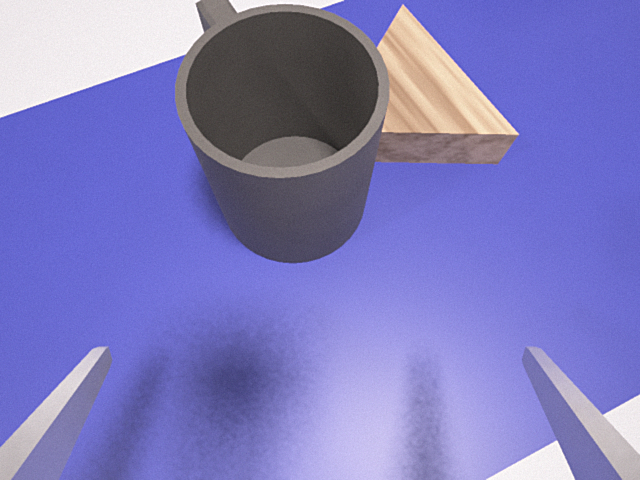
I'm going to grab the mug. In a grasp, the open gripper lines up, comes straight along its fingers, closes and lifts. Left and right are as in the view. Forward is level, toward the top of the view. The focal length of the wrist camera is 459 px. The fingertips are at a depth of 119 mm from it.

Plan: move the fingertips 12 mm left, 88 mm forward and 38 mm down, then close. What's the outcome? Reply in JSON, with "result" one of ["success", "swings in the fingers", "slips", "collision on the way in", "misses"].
{"result": "success"}

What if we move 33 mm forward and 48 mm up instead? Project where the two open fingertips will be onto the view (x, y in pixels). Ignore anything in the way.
(33, 141) and (600, 142)

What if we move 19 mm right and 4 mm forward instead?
(185, 335) and (592, 335)

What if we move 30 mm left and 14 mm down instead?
(24, 359) and (398, 359)

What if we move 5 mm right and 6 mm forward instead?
(133, 330) and (539, 330)

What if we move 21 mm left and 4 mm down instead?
(37, 355) and (439, 355)

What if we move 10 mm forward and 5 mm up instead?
(108, 312) and (526, 312)

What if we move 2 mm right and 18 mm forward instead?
(127, 286) and (518, 286)
